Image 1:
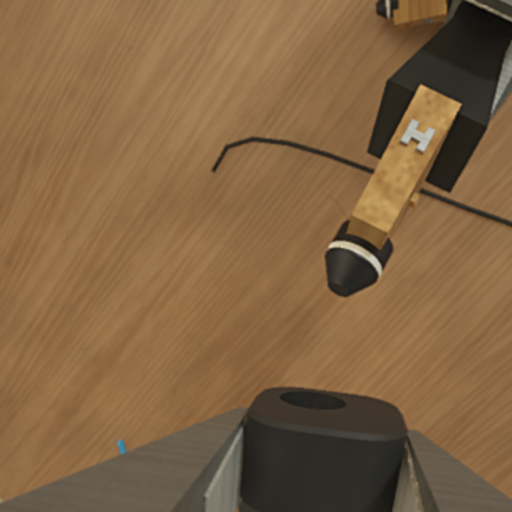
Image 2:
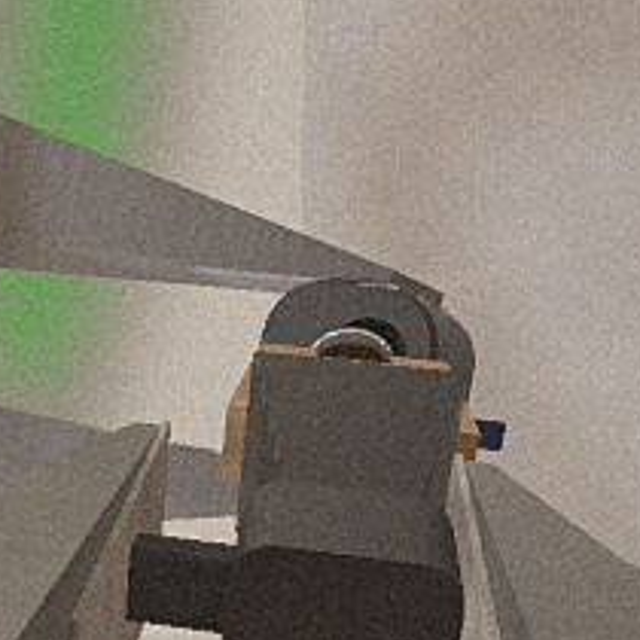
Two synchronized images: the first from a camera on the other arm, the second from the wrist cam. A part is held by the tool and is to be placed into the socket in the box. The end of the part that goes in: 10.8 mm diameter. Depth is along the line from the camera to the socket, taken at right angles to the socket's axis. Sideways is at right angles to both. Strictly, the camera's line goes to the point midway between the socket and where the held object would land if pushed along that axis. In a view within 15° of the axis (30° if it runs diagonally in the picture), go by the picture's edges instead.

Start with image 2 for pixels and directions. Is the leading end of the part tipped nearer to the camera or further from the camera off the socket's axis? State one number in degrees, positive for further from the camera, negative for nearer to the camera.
31
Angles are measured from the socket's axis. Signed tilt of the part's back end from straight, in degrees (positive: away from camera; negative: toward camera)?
-31°
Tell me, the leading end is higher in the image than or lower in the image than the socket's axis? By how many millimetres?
0.6 mm lower
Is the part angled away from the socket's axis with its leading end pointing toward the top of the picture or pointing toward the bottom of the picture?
Up
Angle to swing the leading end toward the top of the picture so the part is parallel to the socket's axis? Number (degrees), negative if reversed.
-15
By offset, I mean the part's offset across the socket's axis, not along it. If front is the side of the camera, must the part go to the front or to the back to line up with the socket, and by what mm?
To the back, 7.2 mm.
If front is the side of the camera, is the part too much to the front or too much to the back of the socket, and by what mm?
Too much to the front, 7.2 mm.
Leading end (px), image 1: [338, 290]
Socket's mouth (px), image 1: [312, 400]
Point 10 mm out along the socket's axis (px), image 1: [319, 345]
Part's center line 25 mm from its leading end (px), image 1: [400, 177]
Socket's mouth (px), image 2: [364, 361]
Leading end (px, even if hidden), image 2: [350, 361]
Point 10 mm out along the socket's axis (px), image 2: [334, 350]
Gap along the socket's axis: 19.4 mm
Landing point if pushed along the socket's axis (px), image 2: [409, 382]
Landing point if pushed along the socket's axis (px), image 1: [324, 392]
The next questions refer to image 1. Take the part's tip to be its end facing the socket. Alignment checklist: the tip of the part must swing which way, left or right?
right
